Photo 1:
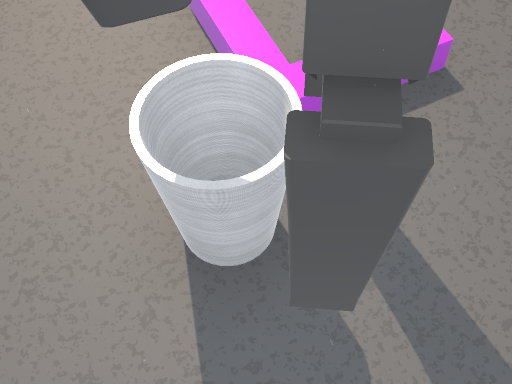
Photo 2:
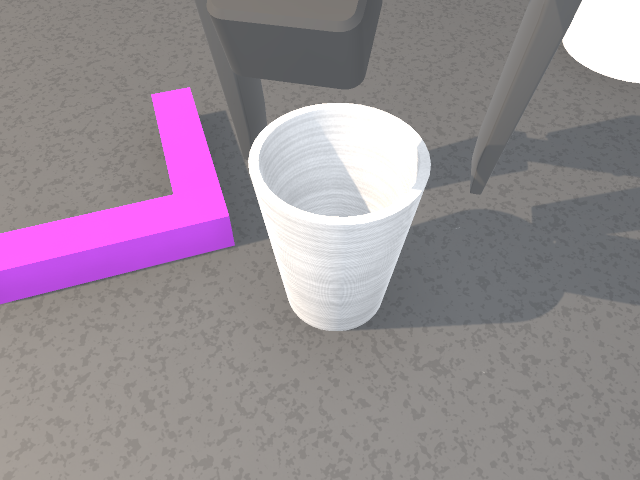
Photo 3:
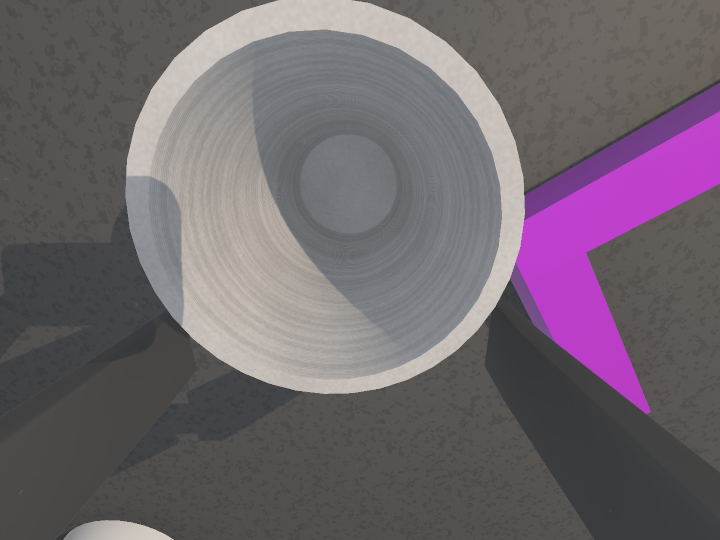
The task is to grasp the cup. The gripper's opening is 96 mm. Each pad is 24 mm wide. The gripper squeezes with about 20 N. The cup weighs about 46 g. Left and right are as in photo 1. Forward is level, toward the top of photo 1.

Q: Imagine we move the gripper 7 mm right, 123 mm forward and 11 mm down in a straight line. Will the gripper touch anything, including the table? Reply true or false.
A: true
